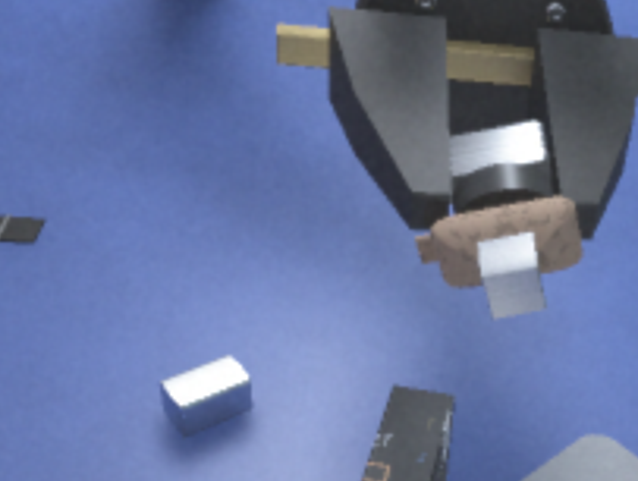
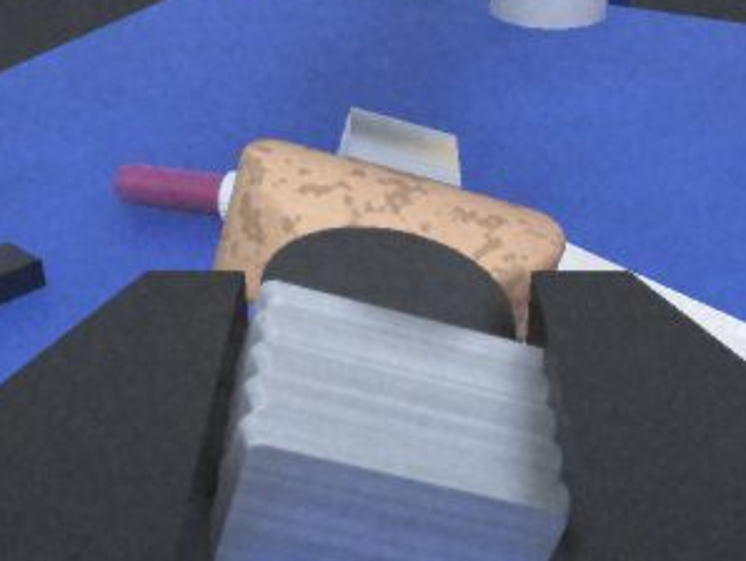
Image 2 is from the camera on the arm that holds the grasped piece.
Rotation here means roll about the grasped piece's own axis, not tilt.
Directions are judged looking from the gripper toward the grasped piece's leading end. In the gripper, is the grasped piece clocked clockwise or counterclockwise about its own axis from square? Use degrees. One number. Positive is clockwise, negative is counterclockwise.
17
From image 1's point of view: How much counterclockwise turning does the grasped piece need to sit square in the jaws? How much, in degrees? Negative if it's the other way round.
-17
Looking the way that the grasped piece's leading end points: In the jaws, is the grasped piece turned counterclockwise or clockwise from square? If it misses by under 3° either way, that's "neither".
Clockwise
